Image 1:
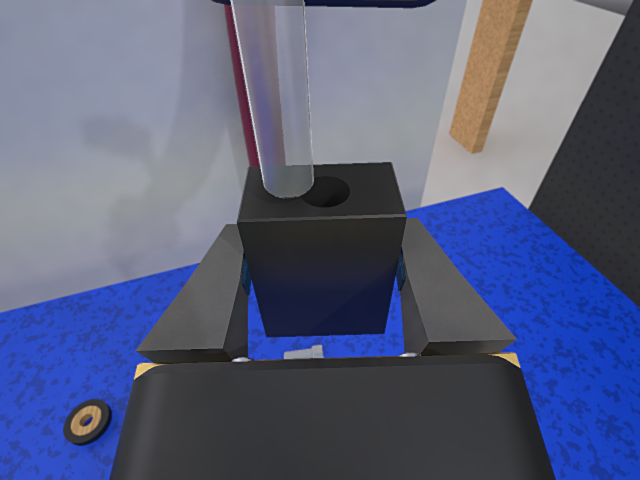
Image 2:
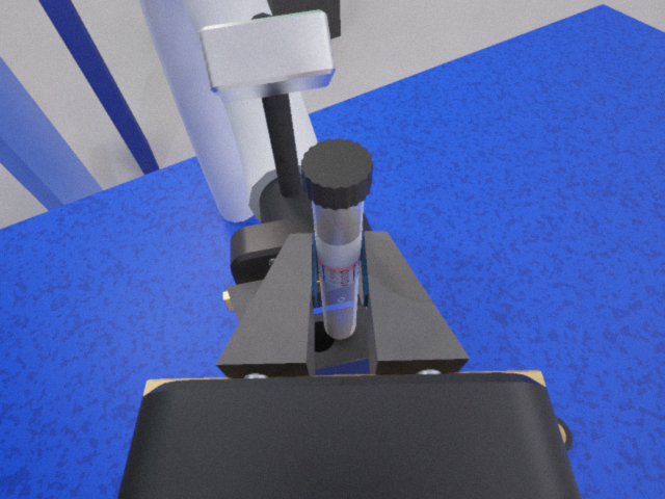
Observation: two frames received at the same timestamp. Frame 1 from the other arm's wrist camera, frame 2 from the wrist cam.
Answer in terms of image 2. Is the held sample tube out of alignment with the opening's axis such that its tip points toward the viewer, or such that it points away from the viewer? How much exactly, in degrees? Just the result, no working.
Toward, 1°
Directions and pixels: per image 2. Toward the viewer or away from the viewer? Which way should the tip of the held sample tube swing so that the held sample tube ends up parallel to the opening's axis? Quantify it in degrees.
Away, 1°
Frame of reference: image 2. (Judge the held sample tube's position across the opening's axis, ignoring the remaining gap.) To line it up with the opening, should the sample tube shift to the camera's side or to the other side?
the camera's side
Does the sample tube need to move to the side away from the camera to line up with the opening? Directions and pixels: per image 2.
No
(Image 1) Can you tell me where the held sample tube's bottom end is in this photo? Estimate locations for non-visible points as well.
(289, 183)
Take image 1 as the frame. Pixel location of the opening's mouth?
(324, 191)
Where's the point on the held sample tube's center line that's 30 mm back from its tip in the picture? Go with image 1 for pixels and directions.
(276, 71)
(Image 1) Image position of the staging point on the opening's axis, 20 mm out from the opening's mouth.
(323, 126)
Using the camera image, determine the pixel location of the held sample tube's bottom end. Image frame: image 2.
(340, 325)
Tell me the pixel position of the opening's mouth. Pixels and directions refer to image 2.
(319, 336)
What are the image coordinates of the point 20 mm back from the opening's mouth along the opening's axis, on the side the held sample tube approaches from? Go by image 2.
(316, 317)
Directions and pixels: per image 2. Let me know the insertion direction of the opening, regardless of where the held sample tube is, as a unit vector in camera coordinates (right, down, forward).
[0.03, 0.56, 0.83]
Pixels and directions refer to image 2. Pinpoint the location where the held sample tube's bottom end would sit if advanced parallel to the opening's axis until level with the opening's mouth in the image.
(340, 328)
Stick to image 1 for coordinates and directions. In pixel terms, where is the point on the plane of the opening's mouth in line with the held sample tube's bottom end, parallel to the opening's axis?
(290, 195)
